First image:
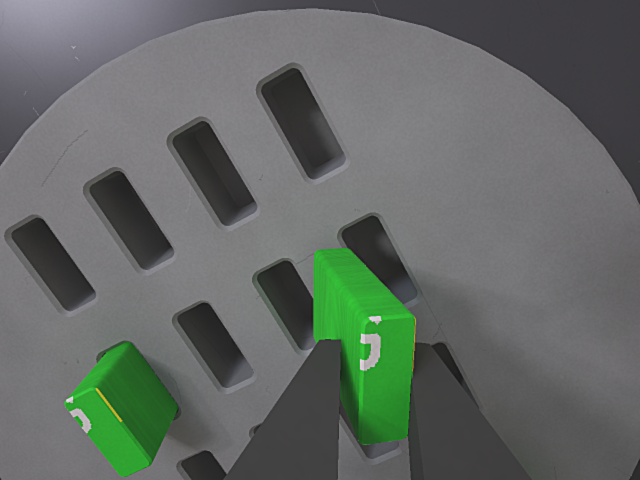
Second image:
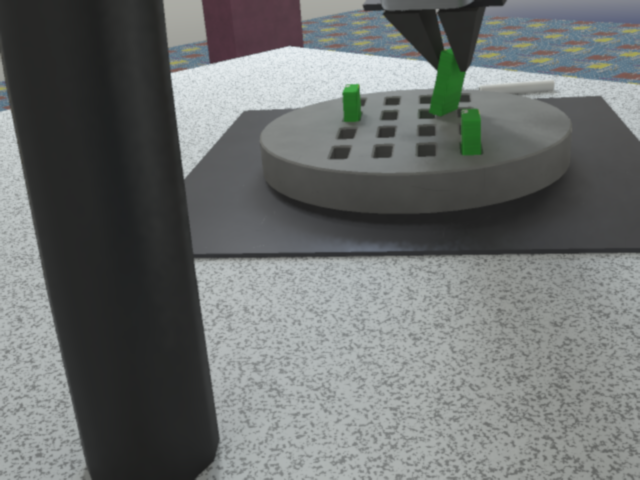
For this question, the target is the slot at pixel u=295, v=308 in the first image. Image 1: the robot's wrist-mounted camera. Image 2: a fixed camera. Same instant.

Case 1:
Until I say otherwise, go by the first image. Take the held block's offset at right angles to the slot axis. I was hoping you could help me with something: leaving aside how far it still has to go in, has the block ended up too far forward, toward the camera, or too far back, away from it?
forward
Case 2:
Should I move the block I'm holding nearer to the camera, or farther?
I should move it farther.
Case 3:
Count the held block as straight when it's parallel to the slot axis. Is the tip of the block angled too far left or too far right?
Too far left
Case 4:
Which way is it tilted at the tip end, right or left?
left
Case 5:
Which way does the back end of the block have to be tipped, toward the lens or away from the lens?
Away from the lens
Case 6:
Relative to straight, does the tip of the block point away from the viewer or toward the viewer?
away
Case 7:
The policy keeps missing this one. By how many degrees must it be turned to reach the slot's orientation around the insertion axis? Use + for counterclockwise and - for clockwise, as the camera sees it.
29.2°
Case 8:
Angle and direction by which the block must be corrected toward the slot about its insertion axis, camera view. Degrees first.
29.2° counterclockwise
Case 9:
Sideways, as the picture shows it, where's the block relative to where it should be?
Too far right
